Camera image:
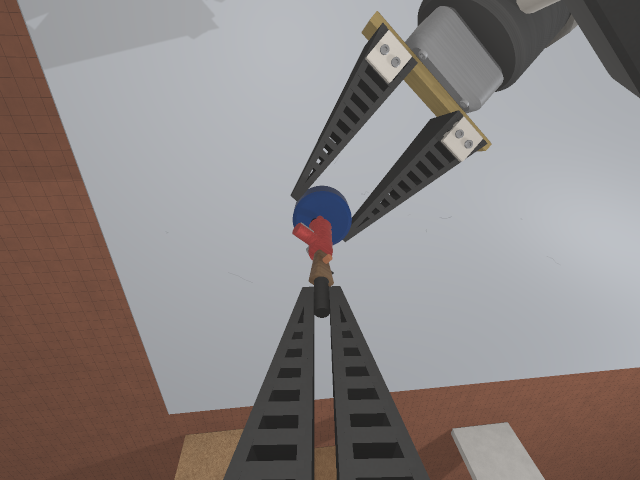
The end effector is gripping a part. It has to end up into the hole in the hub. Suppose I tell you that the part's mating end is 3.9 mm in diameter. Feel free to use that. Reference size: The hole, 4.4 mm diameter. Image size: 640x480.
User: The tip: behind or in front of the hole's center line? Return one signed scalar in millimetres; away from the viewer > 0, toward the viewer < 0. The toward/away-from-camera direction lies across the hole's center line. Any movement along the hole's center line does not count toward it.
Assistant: -2.4
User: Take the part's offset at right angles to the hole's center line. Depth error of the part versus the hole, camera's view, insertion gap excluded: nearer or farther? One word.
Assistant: nearer
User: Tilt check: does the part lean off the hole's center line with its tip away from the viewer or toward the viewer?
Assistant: toward
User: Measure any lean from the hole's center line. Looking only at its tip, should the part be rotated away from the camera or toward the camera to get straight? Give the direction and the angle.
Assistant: Away from the camera, 15.3°
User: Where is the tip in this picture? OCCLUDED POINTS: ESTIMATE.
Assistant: (319, 218)
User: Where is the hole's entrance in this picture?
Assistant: (315, 221)
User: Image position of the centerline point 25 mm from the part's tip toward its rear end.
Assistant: (320, 247)
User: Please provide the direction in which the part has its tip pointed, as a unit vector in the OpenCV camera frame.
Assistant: [-0.01, -0.61, 0.79]
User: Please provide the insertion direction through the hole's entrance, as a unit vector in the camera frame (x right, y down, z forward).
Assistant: [-0.01, -0.38, 0.93]
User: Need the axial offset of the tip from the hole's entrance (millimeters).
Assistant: 1.4 mm
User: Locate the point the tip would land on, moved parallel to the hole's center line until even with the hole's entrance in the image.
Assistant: (319, 217)
